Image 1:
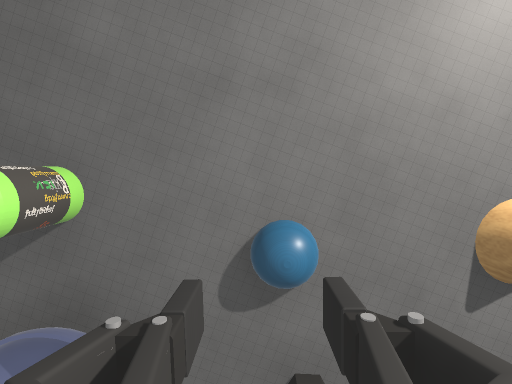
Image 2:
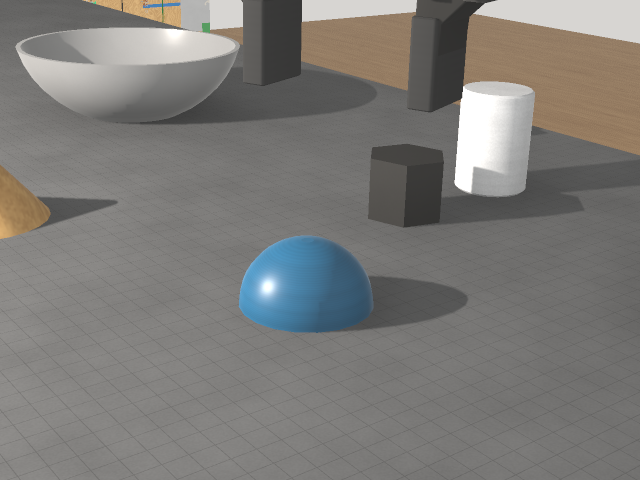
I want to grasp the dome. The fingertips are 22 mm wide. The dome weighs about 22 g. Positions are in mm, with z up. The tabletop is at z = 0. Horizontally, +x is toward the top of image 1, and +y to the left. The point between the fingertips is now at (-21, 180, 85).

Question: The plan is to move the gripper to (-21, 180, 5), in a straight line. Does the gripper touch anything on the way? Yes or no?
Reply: Yes

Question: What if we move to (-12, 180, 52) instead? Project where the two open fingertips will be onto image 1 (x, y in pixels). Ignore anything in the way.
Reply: (214, 263) and (310, 262)

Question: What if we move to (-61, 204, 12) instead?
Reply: (191, 310) and (266, 309)

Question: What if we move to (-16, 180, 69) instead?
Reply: (209, 280) and (315, 279)

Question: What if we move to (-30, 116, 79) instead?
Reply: (338, 319) and (453, 317)

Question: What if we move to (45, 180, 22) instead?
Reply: (221, 165) and (303, 163)

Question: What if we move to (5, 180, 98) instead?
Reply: (196, 259) and (331, 257)

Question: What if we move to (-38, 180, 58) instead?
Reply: (213, 310) and (311, 308)
